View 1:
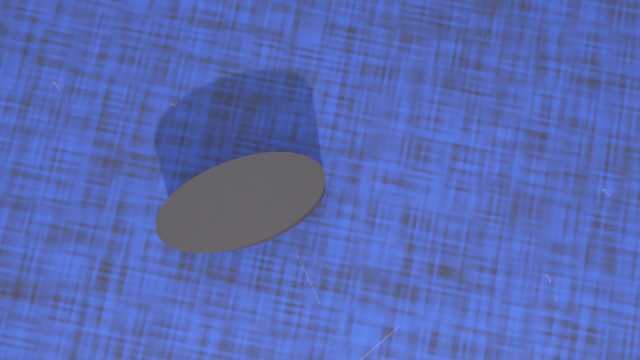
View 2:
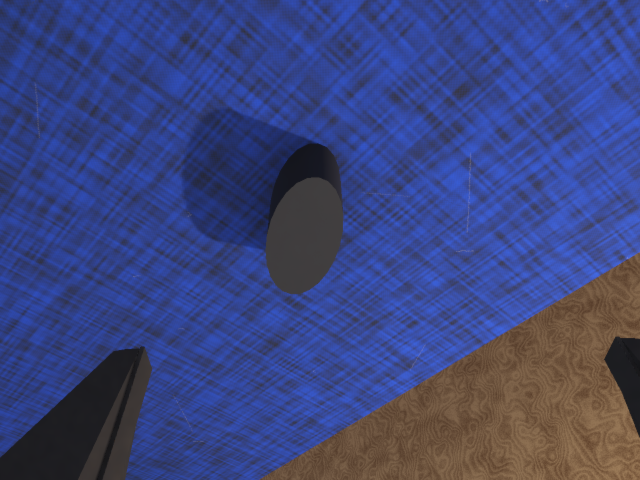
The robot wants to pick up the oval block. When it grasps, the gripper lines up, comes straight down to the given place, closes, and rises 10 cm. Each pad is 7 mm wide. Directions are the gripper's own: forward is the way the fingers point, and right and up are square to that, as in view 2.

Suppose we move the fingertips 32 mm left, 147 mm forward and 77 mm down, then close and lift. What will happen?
It's held firmly, and lifts cleanly.
